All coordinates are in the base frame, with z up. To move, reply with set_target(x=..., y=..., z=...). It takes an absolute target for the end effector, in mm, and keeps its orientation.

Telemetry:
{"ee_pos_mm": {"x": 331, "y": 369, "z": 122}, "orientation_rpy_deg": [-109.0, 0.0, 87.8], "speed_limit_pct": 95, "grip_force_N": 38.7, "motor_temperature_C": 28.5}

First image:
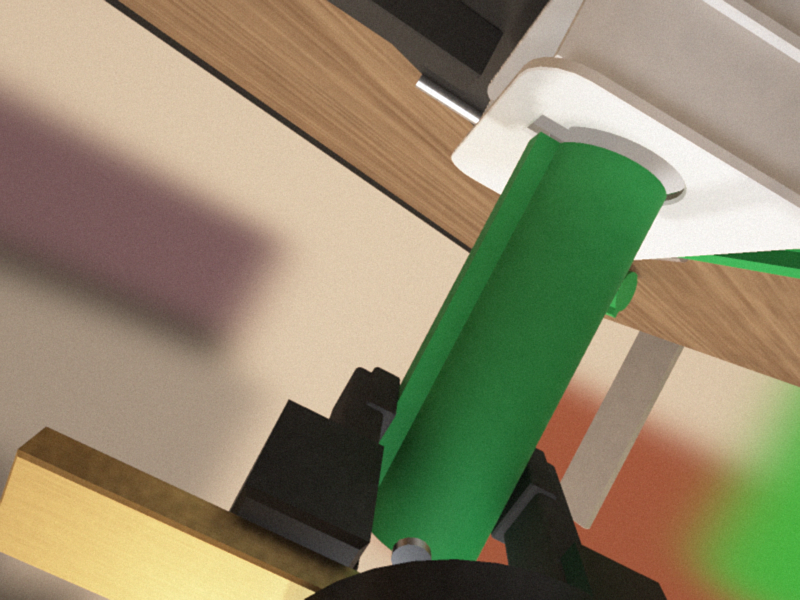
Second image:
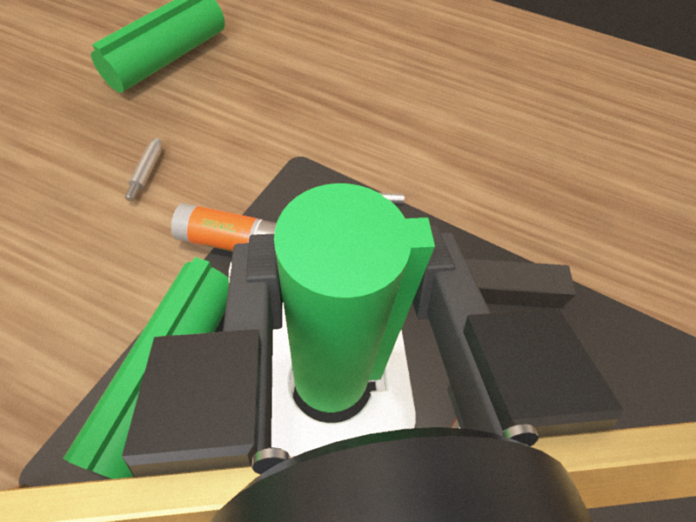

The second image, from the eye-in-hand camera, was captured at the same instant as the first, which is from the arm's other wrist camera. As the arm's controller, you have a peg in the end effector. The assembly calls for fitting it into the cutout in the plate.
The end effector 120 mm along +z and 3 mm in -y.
set_target(x=331, y=366, z=242)
